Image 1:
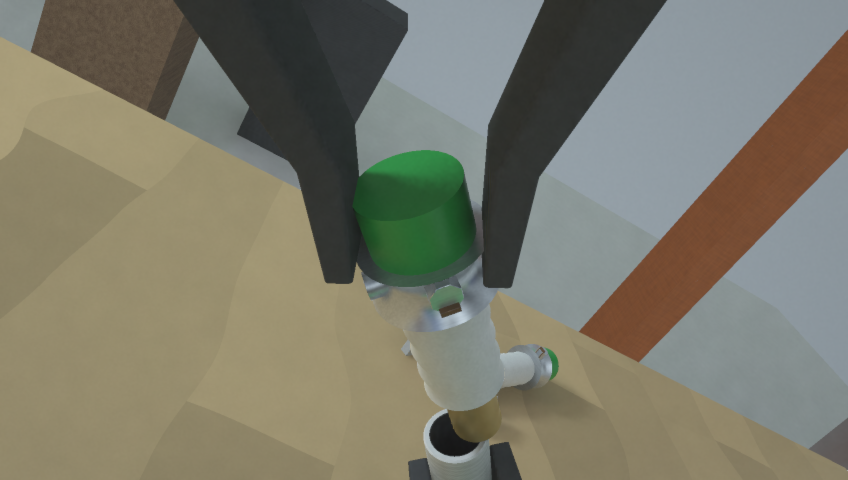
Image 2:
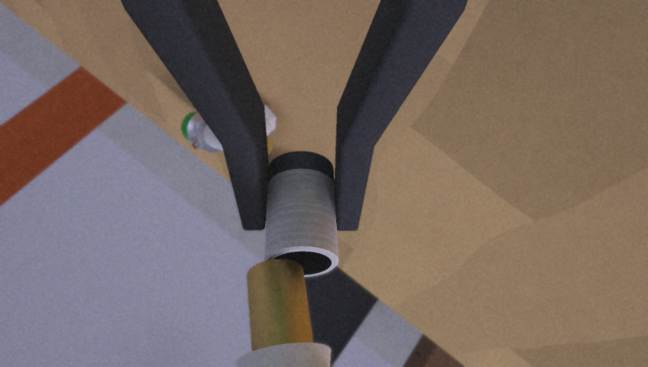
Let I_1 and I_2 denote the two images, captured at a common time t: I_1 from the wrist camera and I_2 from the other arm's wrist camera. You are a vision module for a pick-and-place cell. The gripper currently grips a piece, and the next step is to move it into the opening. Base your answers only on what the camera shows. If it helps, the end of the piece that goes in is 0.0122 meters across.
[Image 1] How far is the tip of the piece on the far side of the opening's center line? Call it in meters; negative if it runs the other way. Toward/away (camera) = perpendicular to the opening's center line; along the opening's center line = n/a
0.002
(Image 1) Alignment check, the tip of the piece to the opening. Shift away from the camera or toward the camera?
Toward
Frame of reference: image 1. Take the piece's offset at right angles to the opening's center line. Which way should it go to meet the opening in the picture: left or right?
Left
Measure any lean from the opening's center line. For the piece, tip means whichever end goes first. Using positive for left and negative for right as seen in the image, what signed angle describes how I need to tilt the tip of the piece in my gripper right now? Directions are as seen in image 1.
7°
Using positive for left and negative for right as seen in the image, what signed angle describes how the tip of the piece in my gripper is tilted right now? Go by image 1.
-7°
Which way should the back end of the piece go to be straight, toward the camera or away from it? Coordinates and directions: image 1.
Away from the camera, by 2°.
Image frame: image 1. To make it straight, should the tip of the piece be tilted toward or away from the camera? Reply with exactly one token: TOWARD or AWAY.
TOWARD
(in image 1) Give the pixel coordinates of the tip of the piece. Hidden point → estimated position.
(477, 421)
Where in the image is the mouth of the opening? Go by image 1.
(455, 433)
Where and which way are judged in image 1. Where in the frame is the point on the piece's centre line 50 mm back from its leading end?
(433, 275)
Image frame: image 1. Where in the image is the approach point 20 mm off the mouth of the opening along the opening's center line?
(448, 379)
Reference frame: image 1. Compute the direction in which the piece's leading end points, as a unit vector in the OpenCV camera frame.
[0.23, 0.74, 0.63]
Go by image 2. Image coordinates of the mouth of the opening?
(301, 263)
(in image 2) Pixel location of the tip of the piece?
(274, 270)
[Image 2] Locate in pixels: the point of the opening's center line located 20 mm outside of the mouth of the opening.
(302, 361)
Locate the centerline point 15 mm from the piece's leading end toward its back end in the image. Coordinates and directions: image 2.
(282, 340)
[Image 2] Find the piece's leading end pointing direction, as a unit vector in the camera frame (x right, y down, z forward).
[-0.15, -0.82, 0.55]
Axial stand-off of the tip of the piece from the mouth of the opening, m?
0.001 m
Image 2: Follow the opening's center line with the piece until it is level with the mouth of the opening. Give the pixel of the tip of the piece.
(274, 267)
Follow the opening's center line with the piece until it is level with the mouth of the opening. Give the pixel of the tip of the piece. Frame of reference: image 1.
(477, 423)
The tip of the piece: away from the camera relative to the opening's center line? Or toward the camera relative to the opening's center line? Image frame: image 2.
Away
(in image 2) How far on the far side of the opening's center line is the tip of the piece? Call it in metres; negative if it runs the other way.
0.002
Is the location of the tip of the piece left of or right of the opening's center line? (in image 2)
Left
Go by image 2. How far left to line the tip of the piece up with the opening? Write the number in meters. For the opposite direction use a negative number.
-0.006
